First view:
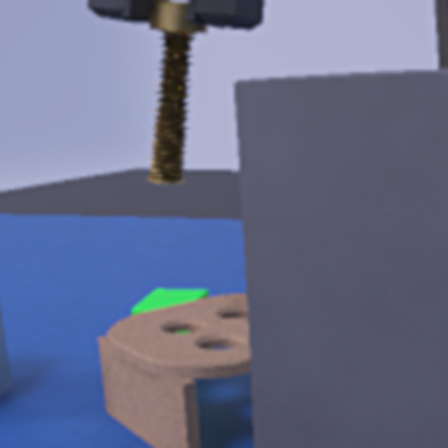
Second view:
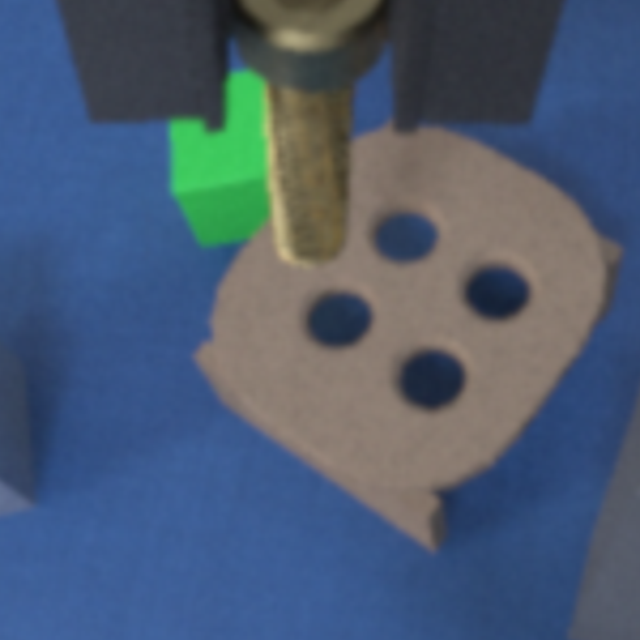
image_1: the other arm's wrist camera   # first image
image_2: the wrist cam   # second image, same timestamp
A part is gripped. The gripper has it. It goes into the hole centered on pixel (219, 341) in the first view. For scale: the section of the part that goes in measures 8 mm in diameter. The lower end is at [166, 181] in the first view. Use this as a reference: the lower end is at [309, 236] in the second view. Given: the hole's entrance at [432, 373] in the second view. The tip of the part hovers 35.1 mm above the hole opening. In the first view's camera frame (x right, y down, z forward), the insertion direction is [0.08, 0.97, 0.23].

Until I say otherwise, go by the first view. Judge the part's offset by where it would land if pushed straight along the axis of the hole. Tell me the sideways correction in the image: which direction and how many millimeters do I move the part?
Right, 9 mm

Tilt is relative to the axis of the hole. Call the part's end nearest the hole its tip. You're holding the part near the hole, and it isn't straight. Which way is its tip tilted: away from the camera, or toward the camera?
away

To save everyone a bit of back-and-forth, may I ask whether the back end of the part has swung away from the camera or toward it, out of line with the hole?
Toward

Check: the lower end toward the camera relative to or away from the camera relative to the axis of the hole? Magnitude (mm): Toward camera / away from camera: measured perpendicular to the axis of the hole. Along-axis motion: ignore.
6 mm away

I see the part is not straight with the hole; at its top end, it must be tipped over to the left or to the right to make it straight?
It must be tipped to the left.

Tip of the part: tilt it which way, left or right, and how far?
9° to the right

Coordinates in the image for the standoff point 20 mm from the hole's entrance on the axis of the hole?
[213, 252]

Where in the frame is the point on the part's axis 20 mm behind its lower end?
[173, 90]

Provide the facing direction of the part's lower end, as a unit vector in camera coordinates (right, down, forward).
[-0.08, 0.96, 0.27]

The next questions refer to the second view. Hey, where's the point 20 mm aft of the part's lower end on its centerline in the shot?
[310, 124]

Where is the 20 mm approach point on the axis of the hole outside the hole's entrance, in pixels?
[421, 309]

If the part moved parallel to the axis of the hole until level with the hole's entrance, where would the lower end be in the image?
[351, 363]

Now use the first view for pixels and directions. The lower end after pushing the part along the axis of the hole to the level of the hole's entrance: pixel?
[178, 335]
